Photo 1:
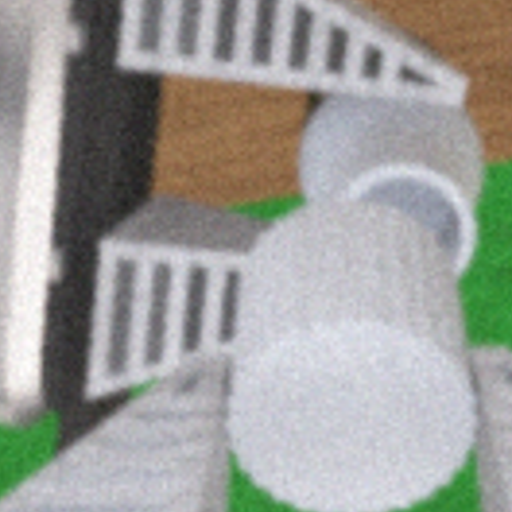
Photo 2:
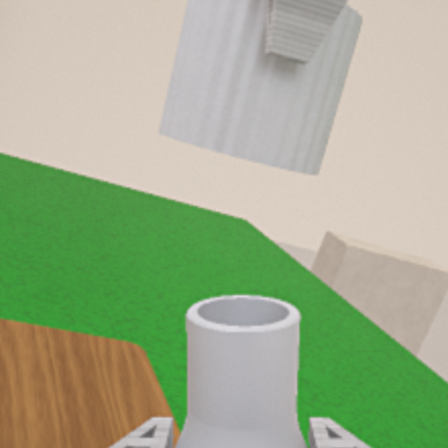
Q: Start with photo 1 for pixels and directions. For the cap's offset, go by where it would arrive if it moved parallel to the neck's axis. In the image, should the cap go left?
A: No
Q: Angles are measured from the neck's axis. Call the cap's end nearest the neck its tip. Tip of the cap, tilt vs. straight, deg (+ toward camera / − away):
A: 14.2°
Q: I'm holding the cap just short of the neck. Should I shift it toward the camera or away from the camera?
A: I should shift it away from the camera.
